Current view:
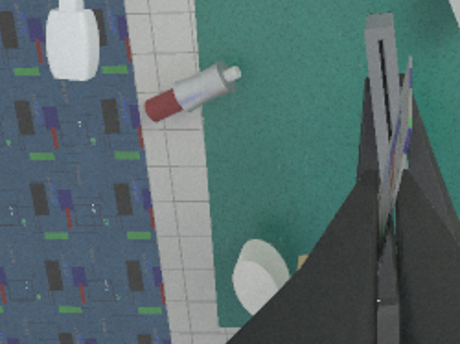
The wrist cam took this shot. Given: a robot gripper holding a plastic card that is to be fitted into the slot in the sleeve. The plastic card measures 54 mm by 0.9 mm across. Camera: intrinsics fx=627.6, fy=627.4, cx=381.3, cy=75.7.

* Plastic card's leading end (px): (394, 127)
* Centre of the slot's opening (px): (387, 108)
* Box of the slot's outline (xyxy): [378, 42, 395, 170]
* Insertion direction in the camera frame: [0.00, -0.25, 0.97]
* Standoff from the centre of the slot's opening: 21 mm
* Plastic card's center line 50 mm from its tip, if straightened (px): (397, 185)

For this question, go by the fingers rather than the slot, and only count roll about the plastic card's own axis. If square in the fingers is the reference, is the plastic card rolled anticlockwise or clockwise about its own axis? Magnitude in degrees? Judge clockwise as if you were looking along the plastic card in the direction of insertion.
Clockwise, 13 degrees

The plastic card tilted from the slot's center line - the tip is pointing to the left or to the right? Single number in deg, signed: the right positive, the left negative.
2

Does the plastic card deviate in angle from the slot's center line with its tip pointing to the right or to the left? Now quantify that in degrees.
Right, 2 degrees

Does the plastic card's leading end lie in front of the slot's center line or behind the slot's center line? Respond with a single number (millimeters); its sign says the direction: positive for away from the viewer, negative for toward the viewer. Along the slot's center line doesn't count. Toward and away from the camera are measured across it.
1

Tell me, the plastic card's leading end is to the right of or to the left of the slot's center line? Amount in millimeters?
Right, 3 mm

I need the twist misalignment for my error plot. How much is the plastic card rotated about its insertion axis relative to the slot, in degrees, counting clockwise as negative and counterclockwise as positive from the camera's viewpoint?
-18°

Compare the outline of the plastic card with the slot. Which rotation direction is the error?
Clockwise

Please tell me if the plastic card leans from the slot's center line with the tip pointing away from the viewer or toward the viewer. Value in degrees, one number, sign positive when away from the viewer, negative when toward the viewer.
2
